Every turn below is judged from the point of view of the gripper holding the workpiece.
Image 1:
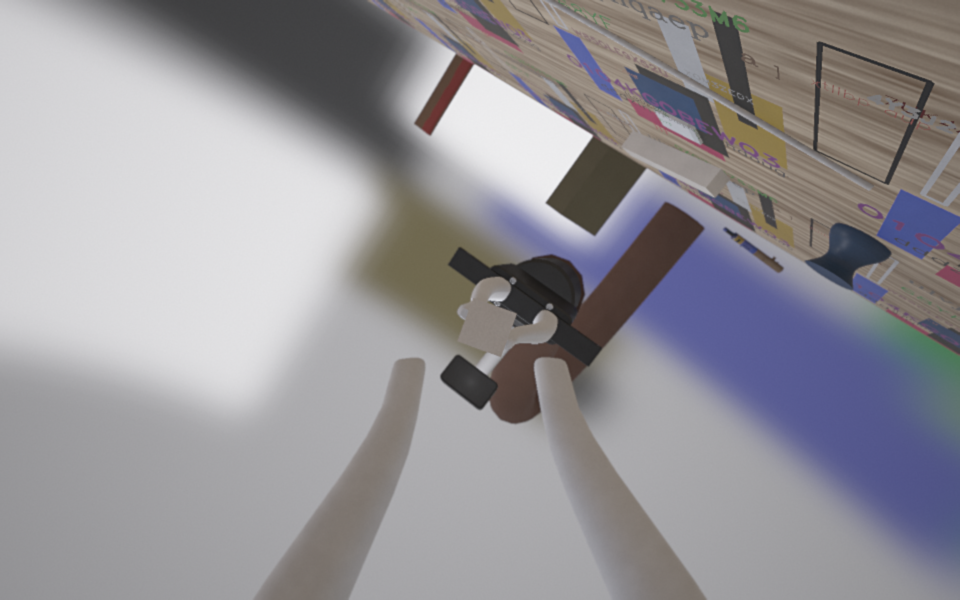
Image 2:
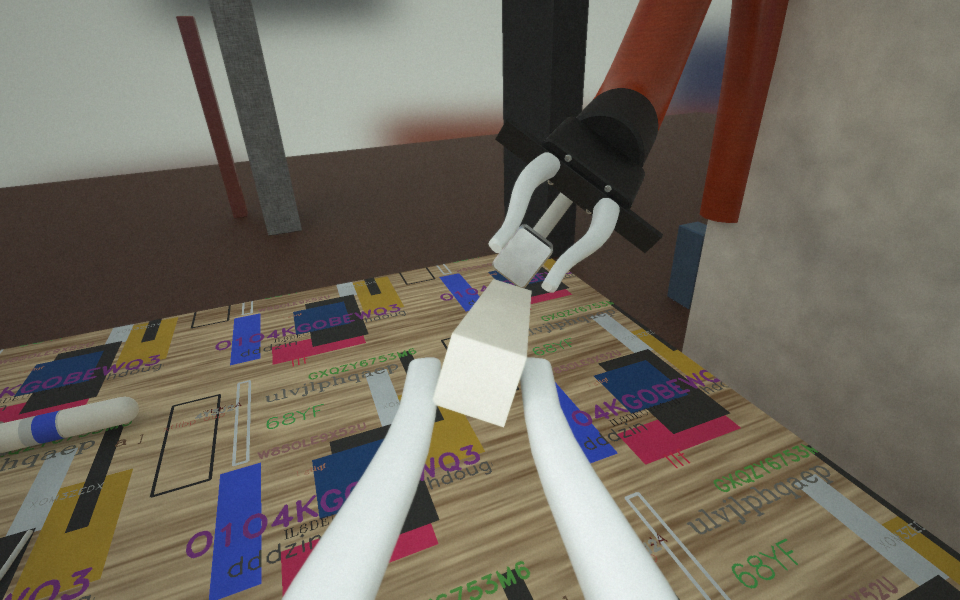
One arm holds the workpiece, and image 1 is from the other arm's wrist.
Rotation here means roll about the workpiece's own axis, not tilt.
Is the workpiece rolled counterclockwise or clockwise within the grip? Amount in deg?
clockwise, 17°

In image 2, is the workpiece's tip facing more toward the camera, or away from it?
away
